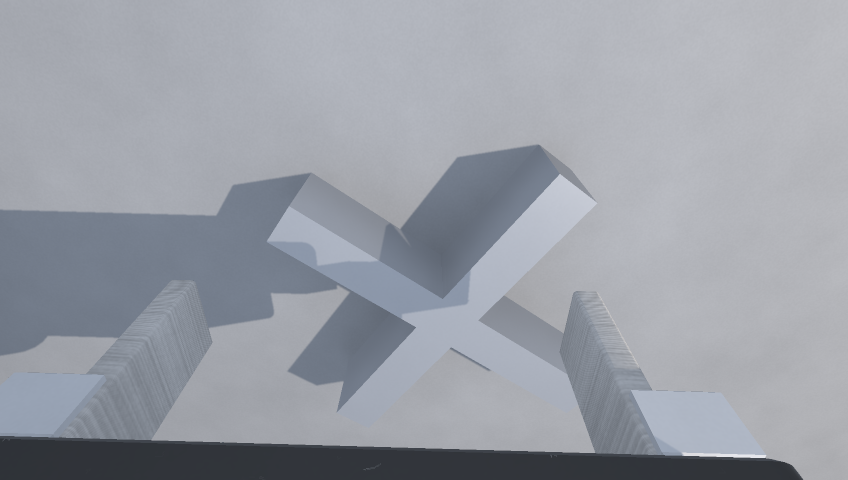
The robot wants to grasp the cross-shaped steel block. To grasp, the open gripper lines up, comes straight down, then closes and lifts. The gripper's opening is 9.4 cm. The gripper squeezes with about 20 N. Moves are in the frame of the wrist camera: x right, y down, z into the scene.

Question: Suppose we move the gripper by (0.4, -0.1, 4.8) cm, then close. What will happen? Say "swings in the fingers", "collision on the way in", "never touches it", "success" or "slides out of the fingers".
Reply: success
